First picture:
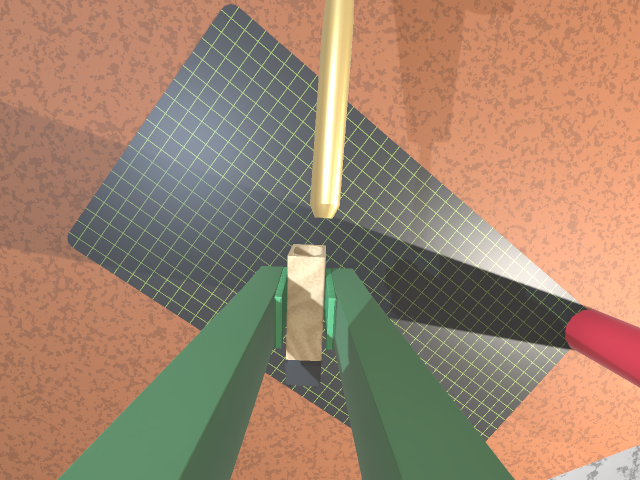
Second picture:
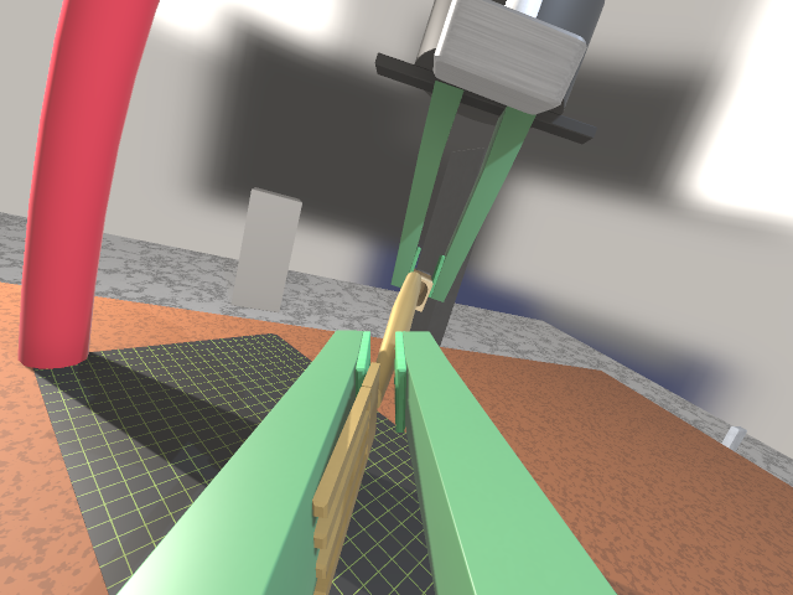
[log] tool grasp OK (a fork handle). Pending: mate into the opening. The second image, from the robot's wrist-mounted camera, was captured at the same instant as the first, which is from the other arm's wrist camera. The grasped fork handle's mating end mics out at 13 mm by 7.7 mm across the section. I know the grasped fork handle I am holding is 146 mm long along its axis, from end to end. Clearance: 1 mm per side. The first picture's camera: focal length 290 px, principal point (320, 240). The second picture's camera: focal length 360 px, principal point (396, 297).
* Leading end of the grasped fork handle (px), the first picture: (323, 217)
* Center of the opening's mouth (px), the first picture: (308, 250)
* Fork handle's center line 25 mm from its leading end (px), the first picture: (329, 135)
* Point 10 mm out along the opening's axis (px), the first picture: (309, 220)
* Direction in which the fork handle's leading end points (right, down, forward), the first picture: [-0.07, 1.00, 0.07]
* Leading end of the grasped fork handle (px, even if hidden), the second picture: (413, 282)
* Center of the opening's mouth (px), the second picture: (417, 293)
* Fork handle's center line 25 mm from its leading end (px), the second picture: (409, 296)
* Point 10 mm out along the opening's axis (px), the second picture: (417, 297)
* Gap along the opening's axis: 12 mm
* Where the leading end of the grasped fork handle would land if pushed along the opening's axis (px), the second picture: (414, 279)
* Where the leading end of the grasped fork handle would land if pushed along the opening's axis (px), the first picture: (321, 256)

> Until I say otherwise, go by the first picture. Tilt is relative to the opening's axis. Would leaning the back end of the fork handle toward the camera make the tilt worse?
No

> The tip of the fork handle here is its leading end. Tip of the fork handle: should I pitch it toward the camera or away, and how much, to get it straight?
Away, 8°

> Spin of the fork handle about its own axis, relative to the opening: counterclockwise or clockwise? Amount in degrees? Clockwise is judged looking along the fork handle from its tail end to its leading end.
16 deg counterclockwise

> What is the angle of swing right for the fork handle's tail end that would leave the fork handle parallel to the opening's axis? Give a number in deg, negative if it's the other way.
-2

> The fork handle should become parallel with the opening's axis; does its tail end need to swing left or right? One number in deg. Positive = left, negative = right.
2

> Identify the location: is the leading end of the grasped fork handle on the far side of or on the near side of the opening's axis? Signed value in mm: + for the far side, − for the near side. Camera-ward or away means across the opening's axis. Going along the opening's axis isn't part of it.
-7

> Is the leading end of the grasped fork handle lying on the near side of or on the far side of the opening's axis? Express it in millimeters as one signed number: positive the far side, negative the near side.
-7

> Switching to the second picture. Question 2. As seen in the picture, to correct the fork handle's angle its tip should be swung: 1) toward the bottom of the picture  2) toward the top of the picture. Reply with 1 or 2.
1

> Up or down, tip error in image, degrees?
Up 7°
